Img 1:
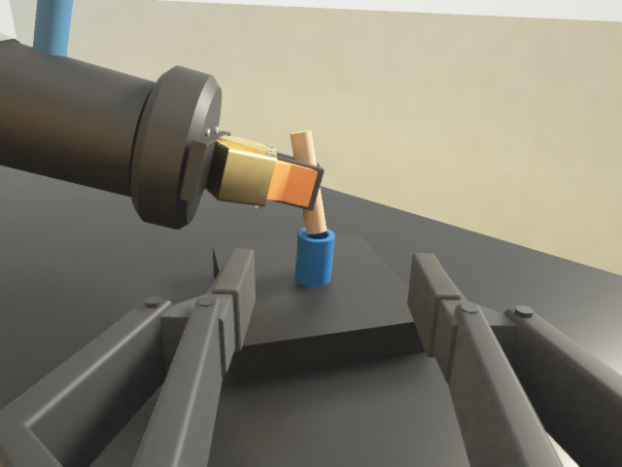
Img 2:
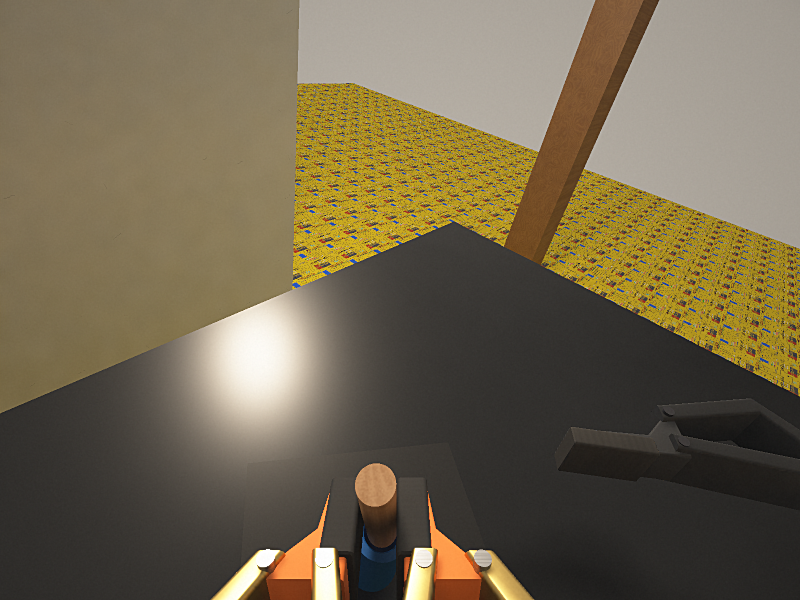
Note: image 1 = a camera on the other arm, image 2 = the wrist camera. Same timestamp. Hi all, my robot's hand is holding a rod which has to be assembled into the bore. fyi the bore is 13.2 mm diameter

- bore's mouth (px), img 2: (381, 532)
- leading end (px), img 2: (382, 530)
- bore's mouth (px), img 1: (316, 233)
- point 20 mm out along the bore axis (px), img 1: (319, 199)
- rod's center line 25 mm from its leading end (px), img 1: (309, 185)
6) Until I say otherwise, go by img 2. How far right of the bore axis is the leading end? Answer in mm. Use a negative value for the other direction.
-0.1
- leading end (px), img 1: (316, 230)
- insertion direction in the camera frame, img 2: [-0.17, 0.79, 0.59]
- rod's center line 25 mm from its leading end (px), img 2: (379, 512)
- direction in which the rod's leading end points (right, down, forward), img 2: [0.00, 0.66, 0.75]
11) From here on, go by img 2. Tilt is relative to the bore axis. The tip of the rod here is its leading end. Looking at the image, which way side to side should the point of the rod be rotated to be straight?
Left
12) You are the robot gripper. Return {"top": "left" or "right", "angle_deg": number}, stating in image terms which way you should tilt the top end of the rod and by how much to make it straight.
{"top": "right", "angle_deg": 6}
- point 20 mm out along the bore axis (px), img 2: (390, 505)
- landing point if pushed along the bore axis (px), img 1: (316, 233)
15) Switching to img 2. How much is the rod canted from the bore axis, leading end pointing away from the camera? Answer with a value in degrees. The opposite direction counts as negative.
15
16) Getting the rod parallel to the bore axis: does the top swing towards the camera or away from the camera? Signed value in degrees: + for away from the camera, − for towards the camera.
15
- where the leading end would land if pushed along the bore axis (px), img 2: (381, 532)
